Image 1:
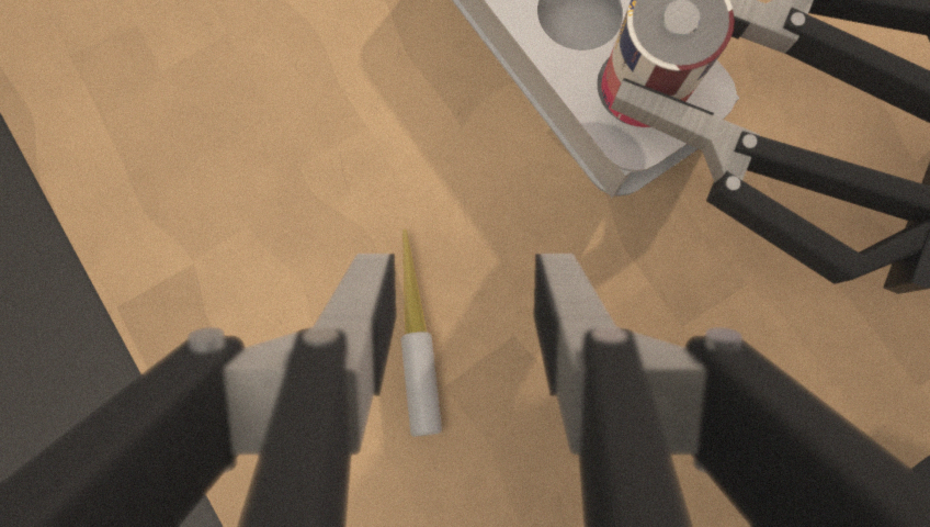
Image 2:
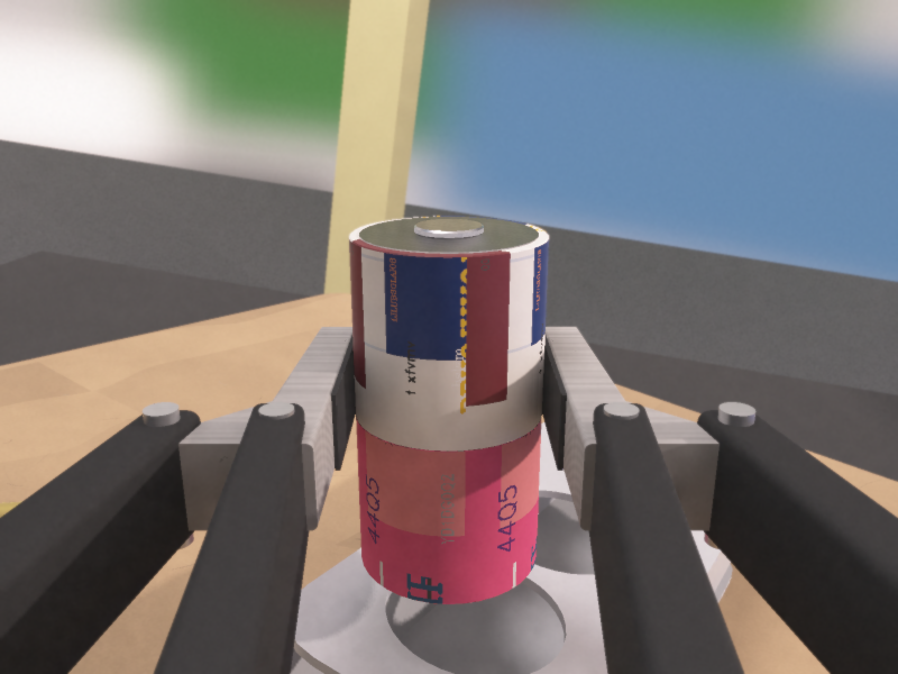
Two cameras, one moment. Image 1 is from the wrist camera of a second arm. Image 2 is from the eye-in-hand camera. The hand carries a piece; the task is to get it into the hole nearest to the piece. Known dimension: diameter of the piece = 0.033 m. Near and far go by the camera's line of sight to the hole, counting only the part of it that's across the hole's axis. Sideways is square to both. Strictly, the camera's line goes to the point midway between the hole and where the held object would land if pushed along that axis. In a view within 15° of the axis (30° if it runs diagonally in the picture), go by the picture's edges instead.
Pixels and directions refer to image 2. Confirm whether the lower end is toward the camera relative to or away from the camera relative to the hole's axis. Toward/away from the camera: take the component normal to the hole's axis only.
toward

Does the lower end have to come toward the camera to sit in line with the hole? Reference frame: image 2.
no

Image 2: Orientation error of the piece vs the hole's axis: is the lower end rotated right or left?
right

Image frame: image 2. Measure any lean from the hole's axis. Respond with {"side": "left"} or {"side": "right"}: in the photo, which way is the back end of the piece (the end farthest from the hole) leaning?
{"side": "left"}
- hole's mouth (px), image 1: (640, 86)
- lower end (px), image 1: (644, 86)
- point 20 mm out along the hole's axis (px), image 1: (653, 62)
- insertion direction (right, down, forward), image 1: [-0.02, 0.24, 0.97]
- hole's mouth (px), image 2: (475, 612)
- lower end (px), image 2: (448, 550)
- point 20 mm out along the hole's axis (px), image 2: (491, 524)
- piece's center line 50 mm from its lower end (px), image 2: (448, 296)
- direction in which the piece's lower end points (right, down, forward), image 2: [0.00, 0.95, 0.32]
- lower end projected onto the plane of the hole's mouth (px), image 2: (439, 610)
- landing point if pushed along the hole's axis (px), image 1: (636, 101)
